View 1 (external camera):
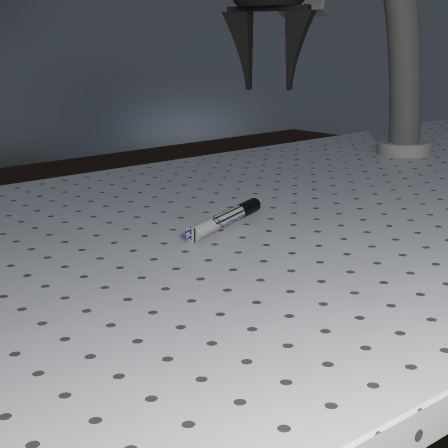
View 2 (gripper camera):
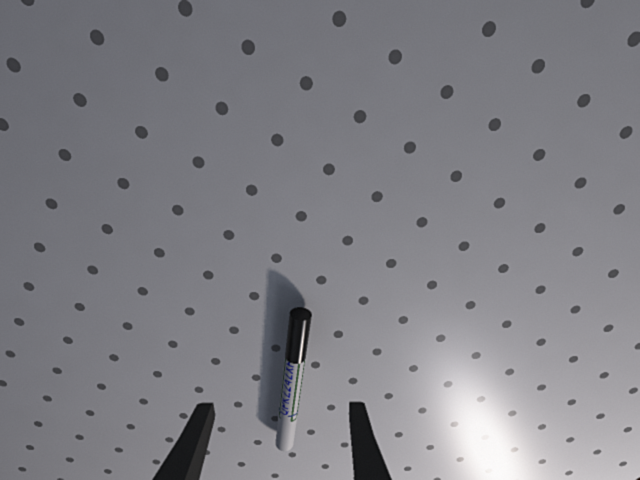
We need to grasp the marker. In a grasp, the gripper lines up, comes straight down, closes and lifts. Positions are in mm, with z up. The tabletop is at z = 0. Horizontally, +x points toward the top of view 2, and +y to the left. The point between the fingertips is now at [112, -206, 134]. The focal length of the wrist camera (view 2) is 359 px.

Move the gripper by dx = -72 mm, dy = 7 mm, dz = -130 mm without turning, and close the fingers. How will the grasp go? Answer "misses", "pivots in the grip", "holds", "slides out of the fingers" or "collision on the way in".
holds

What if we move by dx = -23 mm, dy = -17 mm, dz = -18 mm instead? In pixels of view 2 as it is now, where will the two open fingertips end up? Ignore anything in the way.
[274, 409] and [384, 409]

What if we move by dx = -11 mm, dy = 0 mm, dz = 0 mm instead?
[218, 430] and [347, 428]
